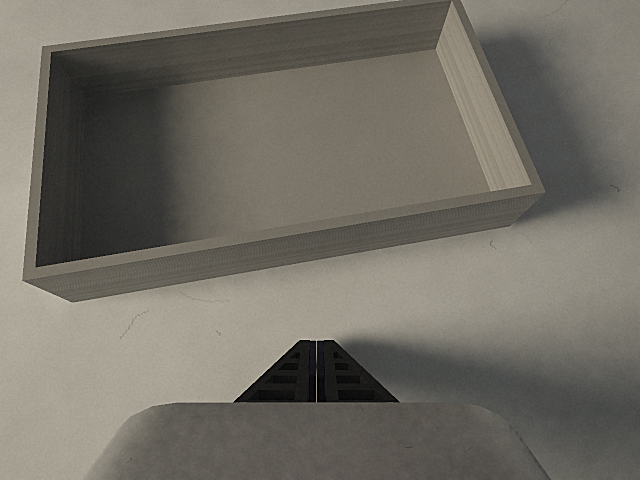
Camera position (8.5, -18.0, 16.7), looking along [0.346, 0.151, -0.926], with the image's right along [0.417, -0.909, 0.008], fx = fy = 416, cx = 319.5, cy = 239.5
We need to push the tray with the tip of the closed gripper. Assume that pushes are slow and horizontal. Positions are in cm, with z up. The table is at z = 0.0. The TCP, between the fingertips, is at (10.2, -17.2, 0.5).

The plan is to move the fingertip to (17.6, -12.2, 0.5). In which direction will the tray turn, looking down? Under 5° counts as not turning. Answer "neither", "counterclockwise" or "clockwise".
neither

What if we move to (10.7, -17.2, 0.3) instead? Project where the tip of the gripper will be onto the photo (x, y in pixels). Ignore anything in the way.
(322, 342)

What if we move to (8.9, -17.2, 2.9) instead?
(299, 384)

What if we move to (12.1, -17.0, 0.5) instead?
(331, 306)

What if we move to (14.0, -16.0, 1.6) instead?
(328, 246)

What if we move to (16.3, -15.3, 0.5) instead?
(336, 204)
